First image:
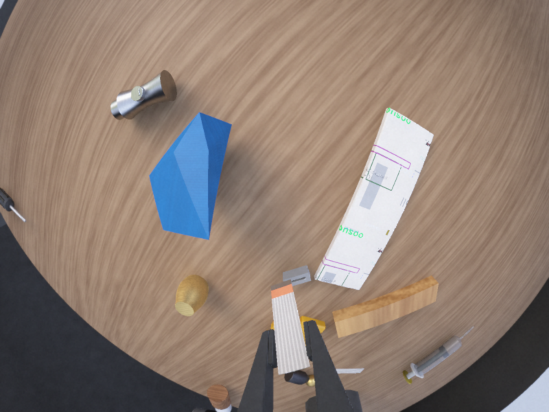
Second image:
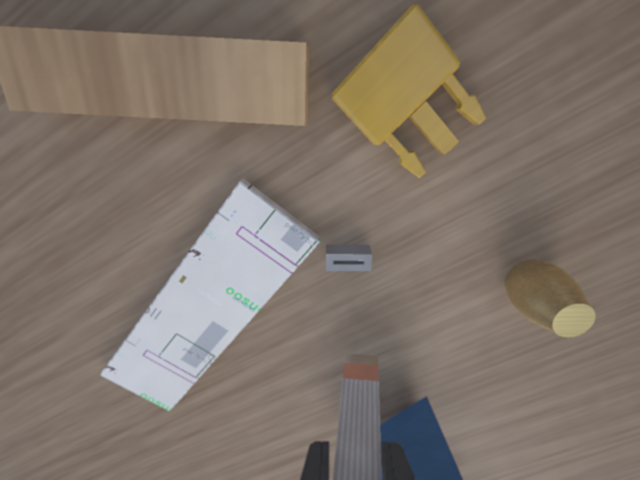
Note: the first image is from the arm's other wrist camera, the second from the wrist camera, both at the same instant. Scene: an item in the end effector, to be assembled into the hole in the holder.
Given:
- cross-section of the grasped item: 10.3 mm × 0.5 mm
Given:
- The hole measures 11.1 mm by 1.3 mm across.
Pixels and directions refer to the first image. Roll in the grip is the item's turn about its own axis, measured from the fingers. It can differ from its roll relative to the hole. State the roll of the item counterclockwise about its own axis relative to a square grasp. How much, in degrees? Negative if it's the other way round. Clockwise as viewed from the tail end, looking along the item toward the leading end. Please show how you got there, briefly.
Across its leading end, its midline runs from [270, 286] to [290, 279]
Square in the fingers, that would run from [270, 286] to [290, 279]
So it's rolled about 0°
So: 0
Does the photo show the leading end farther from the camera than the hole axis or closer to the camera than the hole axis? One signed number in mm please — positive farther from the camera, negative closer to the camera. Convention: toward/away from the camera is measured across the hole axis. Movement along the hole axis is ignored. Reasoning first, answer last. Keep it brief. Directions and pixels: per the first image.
The first image: leading end at [280, 283], hole at [297, 280]
The second image: leading end at [361, 355], hole at [348, 262]
Let g be the gap along the axis, d the offset away from the first image's camera, and s the offset to the right in the first image
s ≈ -9.0 mm
In the first image it looks 0.6 mm out along the axis: 0.62 g + 0.79 d + 0.04 s = 0.6
In the second image it looks 29.2 mm out along the axis: 0.45 g - 0.82 d - 0.34 s = 29.2
Solving: g = 24.8 mm, d = -18.3 mm
So: -18.3
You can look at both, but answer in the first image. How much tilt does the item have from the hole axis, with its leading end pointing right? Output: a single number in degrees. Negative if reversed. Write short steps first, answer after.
Leading end at [280, 283]
50 mm back along its center line: [294, 370]
If it were straight, that would be at [279, 374]
The difference has a component of 15.1 px right
At about 3.19 px/mm, that's 15.1 / 3.19 = 4.7 mm
Its tail end leans asin(4.7 / 50) = 5° that way, so its leading end points left
So: -5
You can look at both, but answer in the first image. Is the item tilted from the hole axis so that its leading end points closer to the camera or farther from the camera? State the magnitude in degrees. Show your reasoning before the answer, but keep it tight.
If it were straight, the item would be seen about 38° from end-on
It's seen about 36° from end-on
Its tail end leans 38 - 36 = 2° closer to the camera, so its leading end points farther from the camera
So: 2 degrees farther
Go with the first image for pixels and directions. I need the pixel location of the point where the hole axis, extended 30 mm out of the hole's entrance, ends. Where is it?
[300, 314]
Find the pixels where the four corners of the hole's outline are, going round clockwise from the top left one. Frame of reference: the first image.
[288, 282], [305, 277], [305, 278], [288, 283]
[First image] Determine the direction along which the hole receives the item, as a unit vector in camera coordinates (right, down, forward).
[0.03, -0.30, 0.95]
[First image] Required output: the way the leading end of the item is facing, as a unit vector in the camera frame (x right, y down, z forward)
[-0.06, -0.26, 0.96]
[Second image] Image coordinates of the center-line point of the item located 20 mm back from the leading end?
[359, 410]
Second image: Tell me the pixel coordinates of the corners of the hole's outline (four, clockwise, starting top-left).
[333, 261], [364, 261], [363, 264], [333, 264]
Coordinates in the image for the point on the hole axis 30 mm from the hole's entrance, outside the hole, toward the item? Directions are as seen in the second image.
[353, 311]
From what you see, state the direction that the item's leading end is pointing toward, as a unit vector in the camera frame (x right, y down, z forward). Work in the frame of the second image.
[0.11, -0.40, 0.91]
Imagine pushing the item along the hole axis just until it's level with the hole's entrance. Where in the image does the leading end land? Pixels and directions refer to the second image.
[356, 309]
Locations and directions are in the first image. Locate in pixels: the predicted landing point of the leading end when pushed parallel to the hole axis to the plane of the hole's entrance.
[281, 256]
